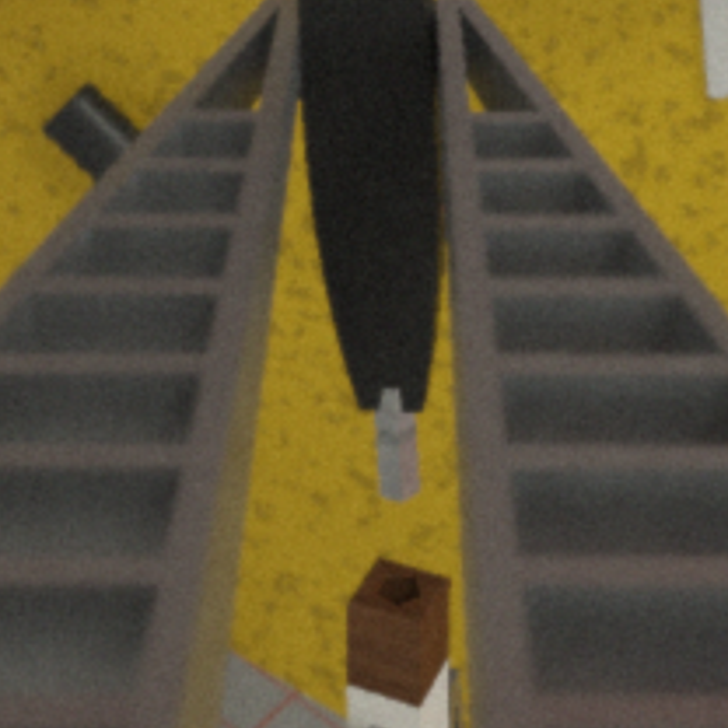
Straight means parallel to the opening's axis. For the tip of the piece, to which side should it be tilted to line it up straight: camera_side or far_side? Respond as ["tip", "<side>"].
["tip", "far_side"]

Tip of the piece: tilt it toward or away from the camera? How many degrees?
Away, 2°

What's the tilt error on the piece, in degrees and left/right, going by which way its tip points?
3° right

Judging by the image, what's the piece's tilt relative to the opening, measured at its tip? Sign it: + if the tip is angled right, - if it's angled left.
3°
